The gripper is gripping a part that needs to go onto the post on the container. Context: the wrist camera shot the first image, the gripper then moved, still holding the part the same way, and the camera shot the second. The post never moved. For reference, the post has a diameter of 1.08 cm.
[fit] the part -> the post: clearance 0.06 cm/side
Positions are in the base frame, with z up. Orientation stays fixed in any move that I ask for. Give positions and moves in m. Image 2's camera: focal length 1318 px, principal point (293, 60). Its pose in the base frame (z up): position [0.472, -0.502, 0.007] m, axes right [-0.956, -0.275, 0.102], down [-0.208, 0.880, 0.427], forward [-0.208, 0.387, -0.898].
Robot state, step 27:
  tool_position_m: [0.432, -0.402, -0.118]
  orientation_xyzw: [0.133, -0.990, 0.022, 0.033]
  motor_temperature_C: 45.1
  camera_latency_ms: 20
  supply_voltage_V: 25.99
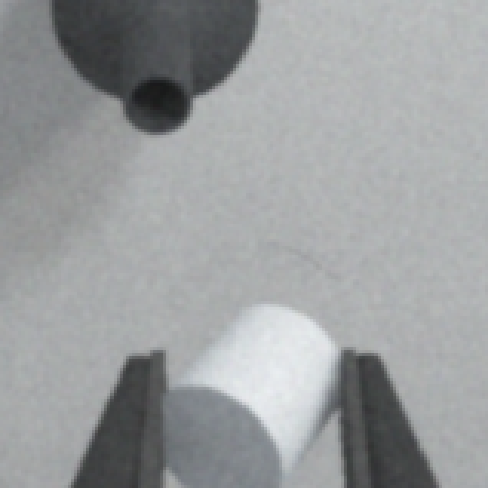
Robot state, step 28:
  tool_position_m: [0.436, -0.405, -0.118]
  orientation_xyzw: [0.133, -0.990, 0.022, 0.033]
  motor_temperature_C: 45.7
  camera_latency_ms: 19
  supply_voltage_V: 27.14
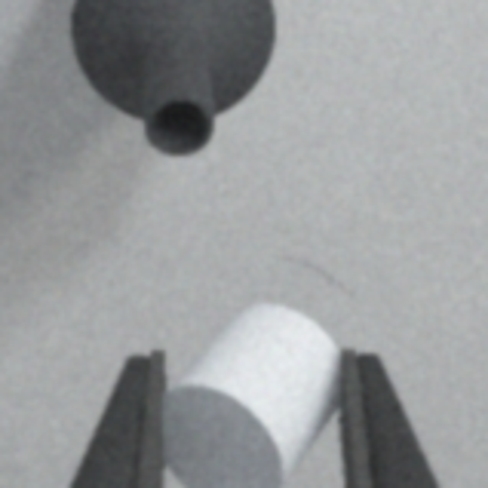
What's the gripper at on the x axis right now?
0.436
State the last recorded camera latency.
19 ms
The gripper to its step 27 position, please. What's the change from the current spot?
[-0.004, 0.003, 0.000]
